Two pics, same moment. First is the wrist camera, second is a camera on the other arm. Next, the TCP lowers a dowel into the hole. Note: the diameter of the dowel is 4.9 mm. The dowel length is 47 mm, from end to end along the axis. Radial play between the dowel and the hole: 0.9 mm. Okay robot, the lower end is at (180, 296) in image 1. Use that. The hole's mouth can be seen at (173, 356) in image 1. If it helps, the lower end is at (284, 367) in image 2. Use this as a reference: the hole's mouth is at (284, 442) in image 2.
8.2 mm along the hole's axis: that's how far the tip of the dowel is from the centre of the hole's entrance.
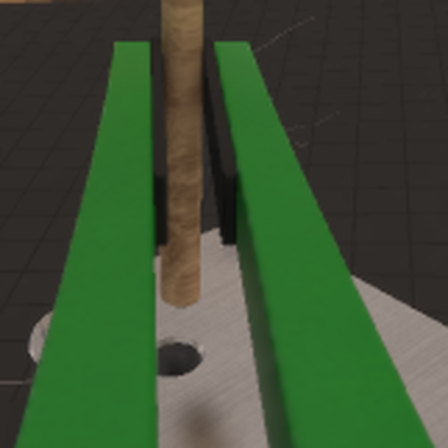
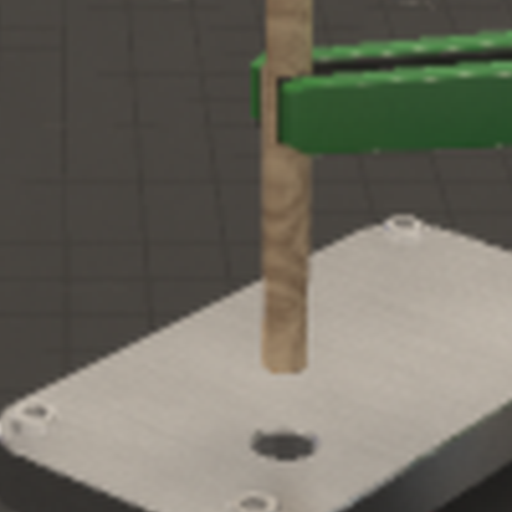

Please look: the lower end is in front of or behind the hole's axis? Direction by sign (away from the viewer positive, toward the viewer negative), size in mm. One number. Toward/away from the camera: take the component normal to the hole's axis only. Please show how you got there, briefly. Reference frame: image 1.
Image 1: lower end at (180, 296), hole at (173, 356)
Image 2: lower end at (284, 367), hole at (284, 442)
Let g be the gap along the axis, d the offset away from image 1's camera, and s the offset to the right in image 1
s ≈ 1.8 mm
In image 1 it looks 6.5 mm out along the axis: 0.82 g + 0.58 d = 6.5
In image 2 it looks -0.3 mm across the axis (right is positive): -0.93 d - 0.35 s = -0.3
Solving: g = 8.2 mm, d = -0.4 mm
=> -0.4
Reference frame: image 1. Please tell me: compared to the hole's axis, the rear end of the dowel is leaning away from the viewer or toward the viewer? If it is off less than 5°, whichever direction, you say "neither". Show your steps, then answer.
If it were straight, the dowel would be seen about 57° from end-on
It's seen about 57° from end-on
Its rear end leans 57 - 57 = 0°
=> neither
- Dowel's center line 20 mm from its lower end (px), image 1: (181, 146)
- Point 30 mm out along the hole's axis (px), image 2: (294, 188)
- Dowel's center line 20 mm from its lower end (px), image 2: (286, 189)
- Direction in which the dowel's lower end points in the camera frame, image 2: [-0.02, 0.97, 0.23]
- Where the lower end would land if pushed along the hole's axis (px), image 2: (281, 434)
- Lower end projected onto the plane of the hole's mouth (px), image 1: (188, 355)
